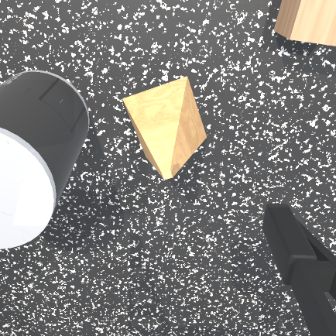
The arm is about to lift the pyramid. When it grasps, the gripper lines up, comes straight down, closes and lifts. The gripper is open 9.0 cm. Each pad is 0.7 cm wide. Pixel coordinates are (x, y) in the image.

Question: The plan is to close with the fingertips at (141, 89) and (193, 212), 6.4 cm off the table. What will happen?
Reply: It's held firmly, and lifts cleanly.
